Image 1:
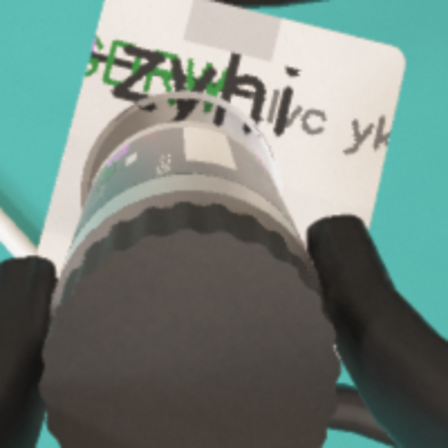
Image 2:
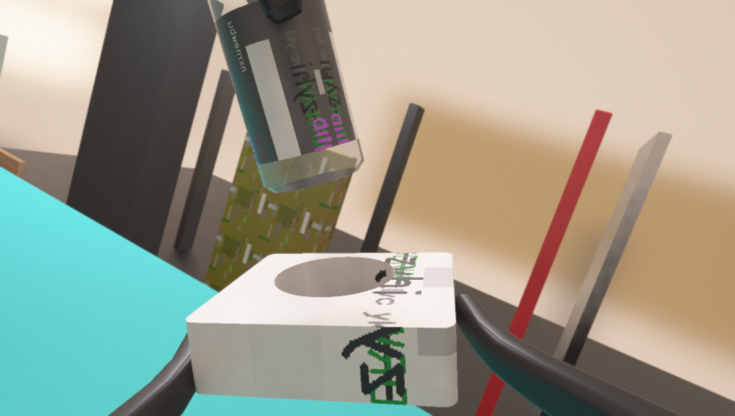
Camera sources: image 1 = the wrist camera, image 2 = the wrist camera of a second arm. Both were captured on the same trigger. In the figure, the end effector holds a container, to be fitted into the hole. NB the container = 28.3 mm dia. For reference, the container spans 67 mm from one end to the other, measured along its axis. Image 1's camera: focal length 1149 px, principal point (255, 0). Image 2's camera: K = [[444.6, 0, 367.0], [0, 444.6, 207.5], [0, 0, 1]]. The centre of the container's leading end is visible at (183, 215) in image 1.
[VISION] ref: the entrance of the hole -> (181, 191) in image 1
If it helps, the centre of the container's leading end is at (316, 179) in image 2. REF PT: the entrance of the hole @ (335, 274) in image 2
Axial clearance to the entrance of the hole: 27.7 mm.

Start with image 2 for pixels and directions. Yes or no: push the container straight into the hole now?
No. Tilt the container's back end 11° to the right, pivoting on its leading end. Move the container 3 mm to the right. Then push it straight in.
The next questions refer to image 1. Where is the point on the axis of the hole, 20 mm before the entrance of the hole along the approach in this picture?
(181, 193)
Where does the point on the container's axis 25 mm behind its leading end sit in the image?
(185, 258)
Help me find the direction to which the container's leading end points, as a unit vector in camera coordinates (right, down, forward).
[-0.07, -0.03, 1.00]
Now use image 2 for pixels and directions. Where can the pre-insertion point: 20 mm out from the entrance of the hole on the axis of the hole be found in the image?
(329, 206)
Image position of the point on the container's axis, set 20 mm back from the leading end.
(296, 107)
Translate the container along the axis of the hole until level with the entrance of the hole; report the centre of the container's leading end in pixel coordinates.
(324, 275)
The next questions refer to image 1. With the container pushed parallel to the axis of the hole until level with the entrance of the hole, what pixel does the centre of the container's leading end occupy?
(183, 210)
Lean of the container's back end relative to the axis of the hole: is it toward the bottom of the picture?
yes
